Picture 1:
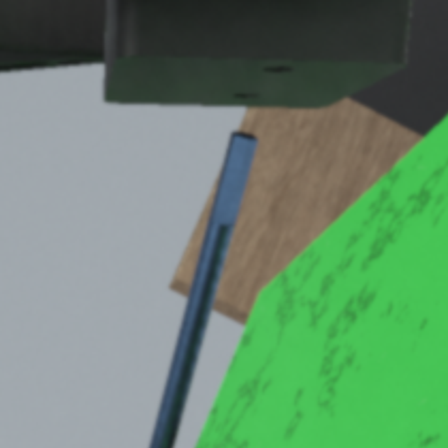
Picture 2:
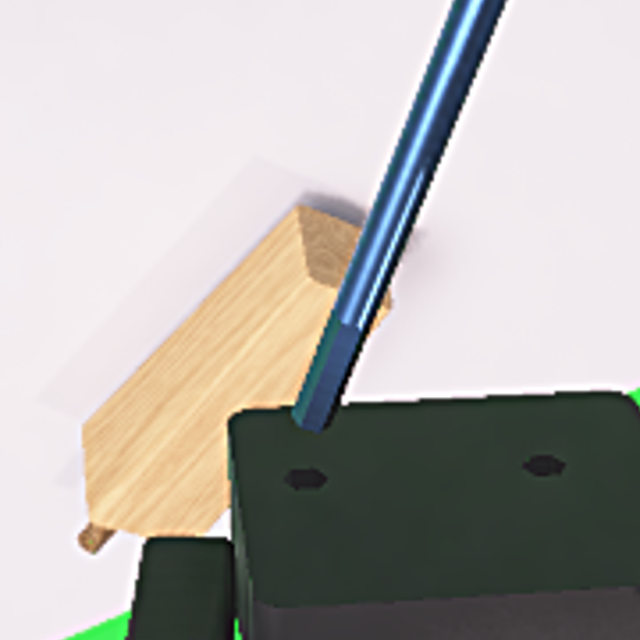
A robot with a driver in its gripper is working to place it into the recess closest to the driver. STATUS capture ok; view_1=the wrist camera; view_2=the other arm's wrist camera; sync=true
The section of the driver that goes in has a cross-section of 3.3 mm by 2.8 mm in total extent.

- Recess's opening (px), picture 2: (305, 478)
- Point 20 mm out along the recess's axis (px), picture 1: (266, 254)

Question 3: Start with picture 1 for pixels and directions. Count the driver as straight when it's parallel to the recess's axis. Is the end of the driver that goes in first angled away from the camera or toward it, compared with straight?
toward

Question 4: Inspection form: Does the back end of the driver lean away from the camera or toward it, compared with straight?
The back end leans 16° away from the camera.
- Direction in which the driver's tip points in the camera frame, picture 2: [-0.32, 0.71, 0.63]
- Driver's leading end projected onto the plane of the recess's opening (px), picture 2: (310, 499)
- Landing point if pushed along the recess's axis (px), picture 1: (248, 68)
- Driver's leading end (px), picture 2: (310, 421)
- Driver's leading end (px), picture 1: (245, 134)
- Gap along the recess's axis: 6.9 mm

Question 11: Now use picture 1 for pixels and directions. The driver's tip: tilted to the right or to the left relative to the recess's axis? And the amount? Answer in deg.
Right, 13°

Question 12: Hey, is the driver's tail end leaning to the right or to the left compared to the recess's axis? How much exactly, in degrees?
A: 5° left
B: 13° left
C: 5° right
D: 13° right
B
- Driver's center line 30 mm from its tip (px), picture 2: (454, 63)
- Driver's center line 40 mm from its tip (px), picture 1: (163, 440)
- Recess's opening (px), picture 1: (278, 69)

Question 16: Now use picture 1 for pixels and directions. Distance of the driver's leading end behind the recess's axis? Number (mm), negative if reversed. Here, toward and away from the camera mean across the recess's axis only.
-0.6

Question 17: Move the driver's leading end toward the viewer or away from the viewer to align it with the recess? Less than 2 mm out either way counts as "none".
none

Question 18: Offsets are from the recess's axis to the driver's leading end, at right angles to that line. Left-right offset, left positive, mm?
3.3 mm
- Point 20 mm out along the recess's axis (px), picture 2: (304, 242)

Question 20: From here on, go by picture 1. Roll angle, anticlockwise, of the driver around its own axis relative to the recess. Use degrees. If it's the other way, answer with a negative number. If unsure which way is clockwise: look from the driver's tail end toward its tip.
-8

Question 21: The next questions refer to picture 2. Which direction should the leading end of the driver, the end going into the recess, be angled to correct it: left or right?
right

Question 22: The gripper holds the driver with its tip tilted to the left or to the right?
The tip is tilted to the left.

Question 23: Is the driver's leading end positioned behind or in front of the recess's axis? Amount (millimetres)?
In front, 3.3 mm
